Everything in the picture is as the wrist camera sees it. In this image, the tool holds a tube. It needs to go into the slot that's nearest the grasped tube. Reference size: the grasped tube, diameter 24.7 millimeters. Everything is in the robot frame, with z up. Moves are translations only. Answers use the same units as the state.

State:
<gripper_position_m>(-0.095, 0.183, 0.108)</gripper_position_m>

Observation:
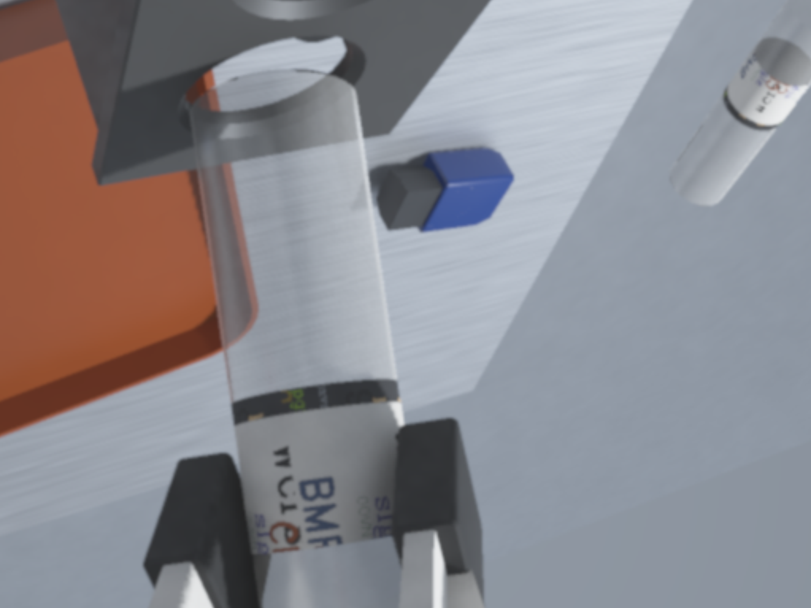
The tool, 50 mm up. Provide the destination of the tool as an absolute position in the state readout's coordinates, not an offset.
(-0.095, 0.183, 0.158)
